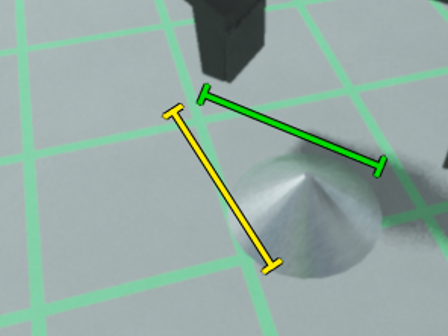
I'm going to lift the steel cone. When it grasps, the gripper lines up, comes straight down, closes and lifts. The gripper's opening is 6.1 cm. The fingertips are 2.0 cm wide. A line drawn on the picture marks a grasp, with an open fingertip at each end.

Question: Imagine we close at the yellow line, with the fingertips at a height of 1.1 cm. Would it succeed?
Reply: No
